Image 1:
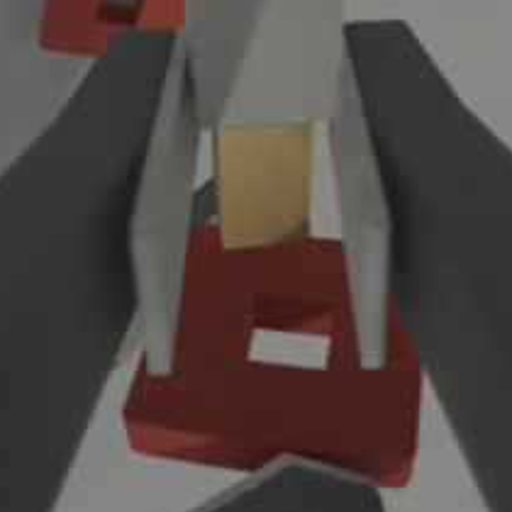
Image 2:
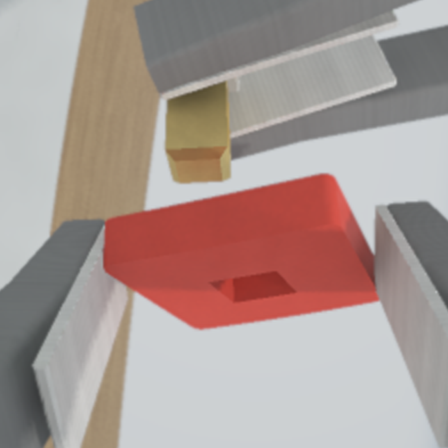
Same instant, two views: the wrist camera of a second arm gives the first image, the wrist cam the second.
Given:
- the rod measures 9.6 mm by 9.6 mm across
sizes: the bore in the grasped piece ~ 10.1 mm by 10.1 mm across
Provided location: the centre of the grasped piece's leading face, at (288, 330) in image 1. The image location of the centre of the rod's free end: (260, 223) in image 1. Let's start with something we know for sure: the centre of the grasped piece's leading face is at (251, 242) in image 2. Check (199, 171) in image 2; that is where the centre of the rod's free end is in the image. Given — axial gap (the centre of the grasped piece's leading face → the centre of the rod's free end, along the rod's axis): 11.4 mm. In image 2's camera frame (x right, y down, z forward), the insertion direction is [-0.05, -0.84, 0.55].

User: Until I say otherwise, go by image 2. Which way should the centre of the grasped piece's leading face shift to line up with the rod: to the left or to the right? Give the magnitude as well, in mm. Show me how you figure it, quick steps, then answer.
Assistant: Leading end at (251, 242), rod at (199, 171)
Gap along the axis ≈ 11.4 mm
Pushed straight on, it lands at (248, 176)
Its miss has a component of 48.8 px to the right
Scale that way ≈ 6.41 px/mm
Offset = 48.8 / 6.41 = 7.6 mm
So: 7.6 mm left
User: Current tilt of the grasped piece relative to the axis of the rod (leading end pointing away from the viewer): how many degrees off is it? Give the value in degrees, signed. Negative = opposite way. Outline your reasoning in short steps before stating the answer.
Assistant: Leading end at (251, 242)
10 mm back along its center line: (255, 306)
If it were straight, that would be at (254, 306)
The difference has a component of 0.2 px away from the viewer
At about 2.27 px/mm, that's 0.2 / 2.27 = 0.1 mm
Its tail end leans asin(0.1 / 10) = 1° that way, so its leading end points toward the viewer
So: -1
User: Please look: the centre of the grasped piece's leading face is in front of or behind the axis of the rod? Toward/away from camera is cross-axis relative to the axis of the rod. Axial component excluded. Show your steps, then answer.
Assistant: Image 2: leading end at (251, 242), rod at (199, 171)
Image 1: leading end at (288, 330), rod at (260, 223)
Let g be the gap along the axis, d the offset away from image 2's camera, and s the offset to the right in image 2
s ≈ 7.6 mm
In image 2 it looks 10.6 mm out along the axis: 0.86 g + 0.51 d - 0.02 s = 10.6
In image 1 it looks 3.2 mm across the axis (right is positive): 0.98 d + 0.18 s = 3.2
Solving: g = 11.4 mm, d = 1.9 mm
So: behind
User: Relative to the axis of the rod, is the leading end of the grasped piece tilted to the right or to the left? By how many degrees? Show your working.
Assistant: Leading end at (251, 242)
10 mm back along its center line: (255, 306)
If it were straight, that would be at (254, 306)
The difference has a component of 0.0 px to the right
At about 7.02 px/mm, that's 0.0 / 7.02 = 0.0 mm
Its tail end leans asin(0.0 / 10) = 0° that way
So: 0 degrees
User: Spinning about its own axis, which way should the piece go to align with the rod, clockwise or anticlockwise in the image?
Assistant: It should go clockwise.
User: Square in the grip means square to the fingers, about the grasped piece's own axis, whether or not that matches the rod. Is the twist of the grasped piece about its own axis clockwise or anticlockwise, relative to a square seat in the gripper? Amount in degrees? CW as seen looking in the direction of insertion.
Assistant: 18 degrees anticlockwise
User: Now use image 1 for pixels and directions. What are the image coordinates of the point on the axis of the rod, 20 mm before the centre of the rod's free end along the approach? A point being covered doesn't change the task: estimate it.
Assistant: (261, 327)
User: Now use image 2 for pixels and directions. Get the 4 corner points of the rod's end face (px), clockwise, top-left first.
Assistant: (174, 161), (219, 158), (222, 181), (179, 183)
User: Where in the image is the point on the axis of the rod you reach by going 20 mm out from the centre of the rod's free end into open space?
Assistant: (200, 294)
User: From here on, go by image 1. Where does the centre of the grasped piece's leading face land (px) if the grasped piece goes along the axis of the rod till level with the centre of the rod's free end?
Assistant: (289, 268)
